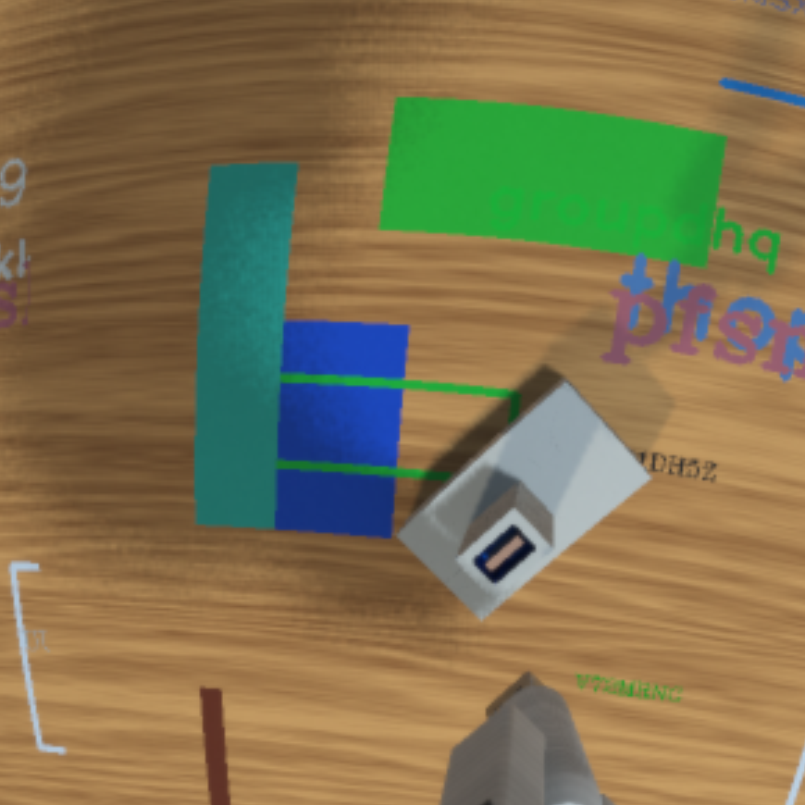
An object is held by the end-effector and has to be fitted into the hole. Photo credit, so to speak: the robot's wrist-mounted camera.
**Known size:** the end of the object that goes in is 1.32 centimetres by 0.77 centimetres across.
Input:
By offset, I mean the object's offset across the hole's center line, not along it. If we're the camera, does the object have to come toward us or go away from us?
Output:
toward us
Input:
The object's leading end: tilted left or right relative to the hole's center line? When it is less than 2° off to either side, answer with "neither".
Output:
left
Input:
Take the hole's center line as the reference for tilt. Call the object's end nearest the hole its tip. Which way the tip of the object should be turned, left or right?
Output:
It should be turned to the right.
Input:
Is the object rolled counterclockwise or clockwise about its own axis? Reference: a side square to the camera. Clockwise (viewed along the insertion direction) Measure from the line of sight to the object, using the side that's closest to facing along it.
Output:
counterclockwise
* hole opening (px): (504, 554)
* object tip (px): (517, 700)
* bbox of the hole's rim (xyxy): [470, 523, 537, 585]
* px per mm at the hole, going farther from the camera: 4.0
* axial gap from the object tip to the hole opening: 29 mm
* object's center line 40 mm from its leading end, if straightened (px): (508, 800)
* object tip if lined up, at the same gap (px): (496, 593)
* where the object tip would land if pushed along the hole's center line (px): (522, 648)
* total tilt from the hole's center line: 9°
